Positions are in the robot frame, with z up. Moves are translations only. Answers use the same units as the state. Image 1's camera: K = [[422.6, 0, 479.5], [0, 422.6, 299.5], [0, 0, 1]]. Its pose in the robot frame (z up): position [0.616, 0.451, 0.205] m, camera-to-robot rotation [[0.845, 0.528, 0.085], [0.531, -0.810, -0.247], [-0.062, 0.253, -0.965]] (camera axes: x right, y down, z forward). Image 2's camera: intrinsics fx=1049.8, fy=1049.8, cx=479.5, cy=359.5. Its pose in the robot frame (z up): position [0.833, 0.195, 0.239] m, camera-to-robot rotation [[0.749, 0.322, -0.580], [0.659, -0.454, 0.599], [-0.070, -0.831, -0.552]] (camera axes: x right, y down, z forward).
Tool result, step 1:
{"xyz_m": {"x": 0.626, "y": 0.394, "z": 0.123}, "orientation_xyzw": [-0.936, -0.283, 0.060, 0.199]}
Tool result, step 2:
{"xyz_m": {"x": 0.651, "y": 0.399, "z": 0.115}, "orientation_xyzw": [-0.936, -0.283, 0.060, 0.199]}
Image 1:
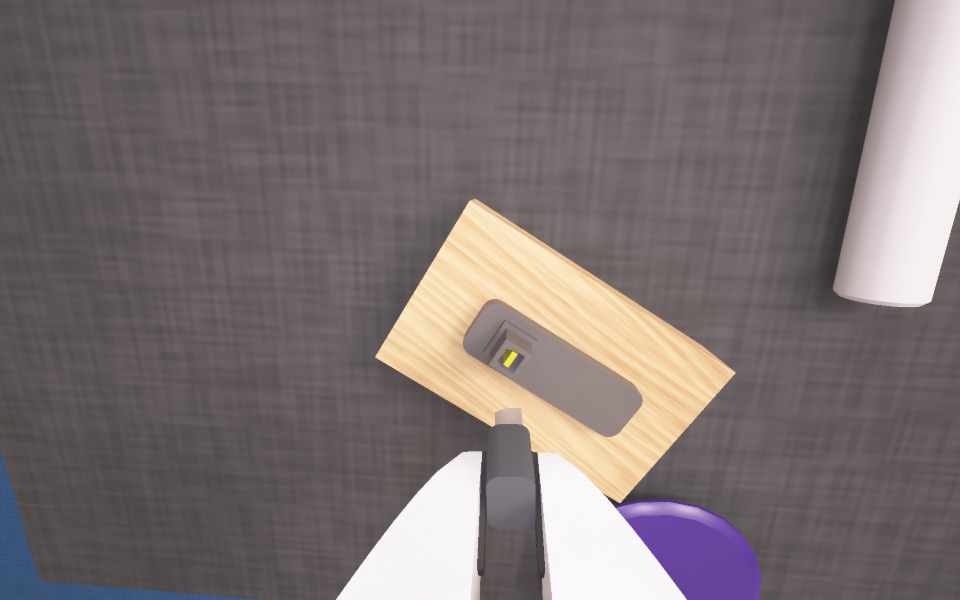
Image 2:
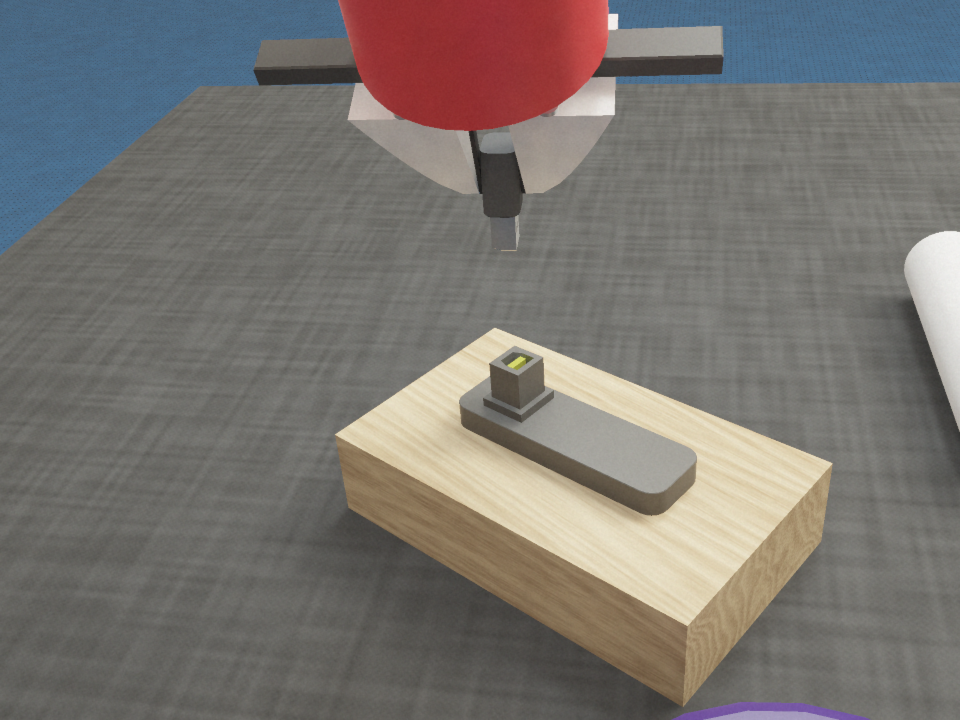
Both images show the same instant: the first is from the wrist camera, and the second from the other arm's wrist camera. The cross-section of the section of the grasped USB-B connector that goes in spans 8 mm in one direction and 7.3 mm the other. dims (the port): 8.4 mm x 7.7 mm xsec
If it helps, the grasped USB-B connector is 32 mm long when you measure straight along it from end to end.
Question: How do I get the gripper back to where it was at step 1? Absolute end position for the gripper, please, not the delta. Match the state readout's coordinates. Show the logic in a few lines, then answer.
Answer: Now at {"x": 0.651, "y": 0.399, "z": 0.115}
Move by {"x": -0.025, "y": -0.005, "z": 0.008}
x: 0.651 - 0.025 = 0.626
y: 0.399 - 0.005 = 0.394
z: 0.115 + 0.008 = 0.123
Answer: {"x": 0.626, "y": 0.394, "z": 0.123}
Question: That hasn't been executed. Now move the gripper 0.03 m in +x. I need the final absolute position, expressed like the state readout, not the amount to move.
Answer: {"x": 0.681, "y": 0.399, "z": 0.115}
